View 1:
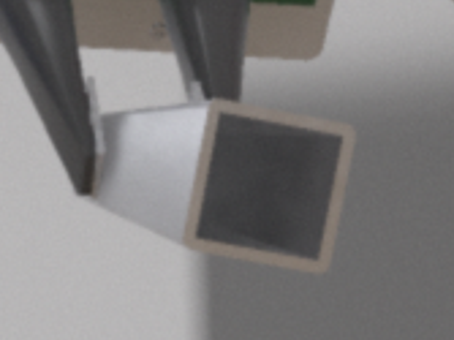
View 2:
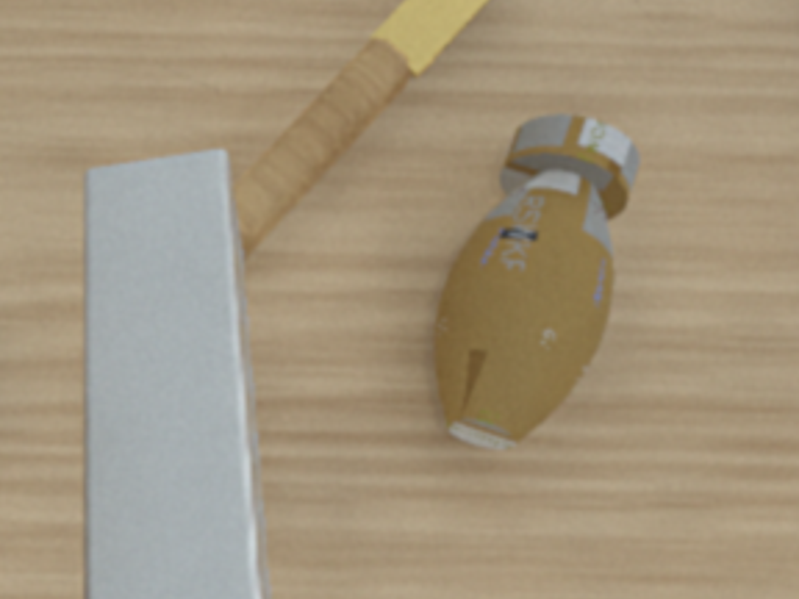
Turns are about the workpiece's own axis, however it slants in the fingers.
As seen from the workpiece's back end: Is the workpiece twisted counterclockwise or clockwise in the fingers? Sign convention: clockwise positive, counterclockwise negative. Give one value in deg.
-7.8
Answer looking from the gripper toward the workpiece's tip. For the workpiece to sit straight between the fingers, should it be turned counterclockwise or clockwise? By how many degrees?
clockwise, 7.8°
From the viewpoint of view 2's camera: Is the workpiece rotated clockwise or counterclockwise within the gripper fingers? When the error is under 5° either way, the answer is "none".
counterclockwise
